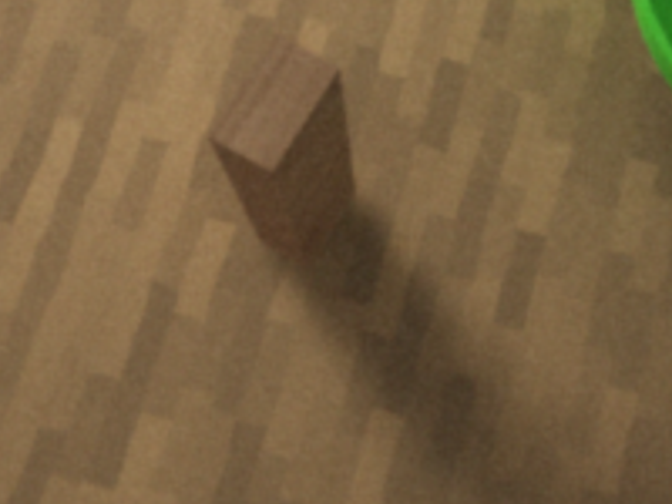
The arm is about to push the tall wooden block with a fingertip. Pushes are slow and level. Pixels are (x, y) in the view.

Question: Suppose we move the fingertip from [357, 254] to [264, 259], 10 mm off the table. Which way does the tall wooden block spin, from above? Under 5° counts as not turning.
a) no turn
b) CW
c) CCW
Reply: b
